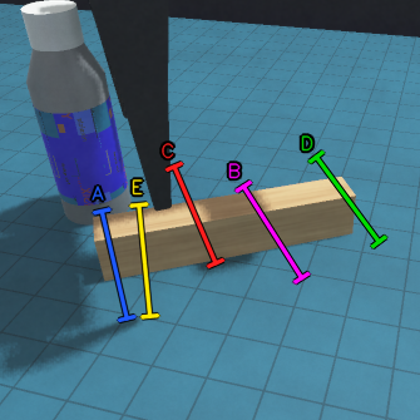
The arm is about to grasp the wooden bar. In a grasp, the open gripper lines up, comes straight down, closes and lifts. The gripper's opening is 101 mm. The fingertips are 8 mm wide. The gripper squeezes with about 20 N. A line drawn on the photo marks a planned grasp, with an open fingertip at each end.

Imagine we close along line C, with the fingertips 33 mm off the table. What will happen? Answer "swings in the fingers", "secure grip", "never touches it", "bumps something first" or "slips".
never touches it
